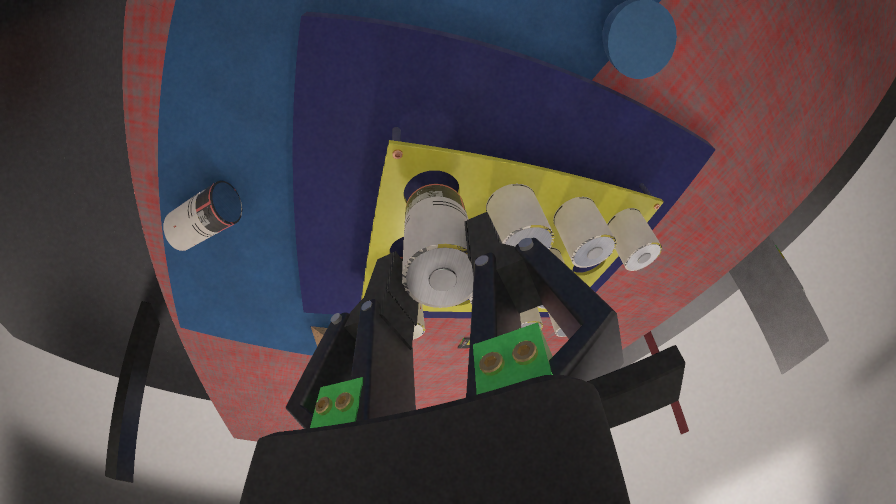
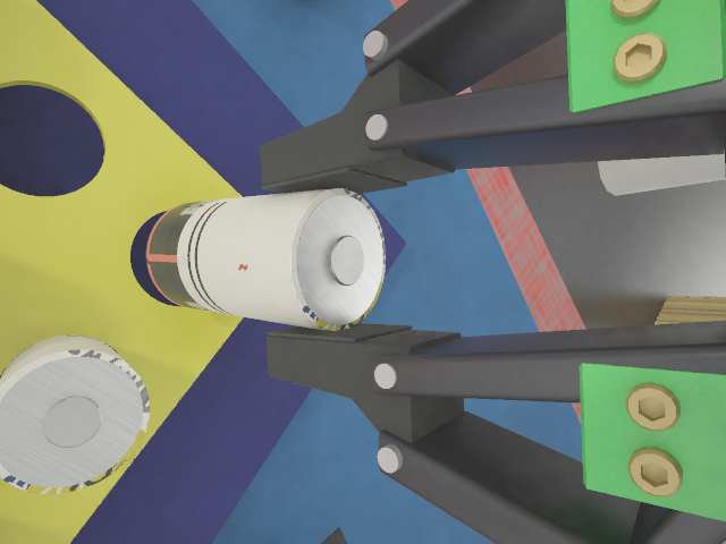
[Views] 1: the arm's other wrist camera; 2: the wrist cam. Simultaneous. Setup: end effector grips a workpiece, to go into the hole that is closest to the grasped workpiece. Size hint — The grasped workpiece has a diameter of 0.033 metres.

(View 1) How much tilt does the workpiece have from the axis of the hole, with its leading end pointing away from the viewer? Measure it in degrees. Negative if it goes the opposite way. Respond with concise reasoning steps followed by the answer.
Leading end at [435, 210]
50 mm back along its center line: [441, 262]
If it were straight, that would be at [448, 284]
The difference has a component of 18.7 px toward the viewer
At about 1.31 px/mm, that's 18.7 / 1.31 = 14.3 mm
Its tail end leans asin(14.3 / 50) = 17° that way, so its leading end points away from the viewer
=> 17
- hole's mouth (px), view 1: [432, 193]
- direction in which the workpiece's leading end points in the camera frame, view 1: [-0.08, -0.56, 0.82]
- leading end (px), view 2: [197, 255]
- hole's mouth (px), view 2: [184, 257]
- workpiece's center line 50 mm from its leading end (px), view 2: [310, 259]
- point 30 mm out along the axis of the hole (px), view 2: [211, 252]
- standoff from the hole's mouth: 15.3 mm
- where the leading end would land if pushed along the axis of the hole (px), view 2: [185, 257]
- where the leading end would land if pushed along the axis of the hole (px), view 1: [431, 193]

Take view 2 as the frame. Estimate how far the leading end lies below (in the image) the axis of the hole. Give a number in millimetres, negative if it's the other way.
0.0
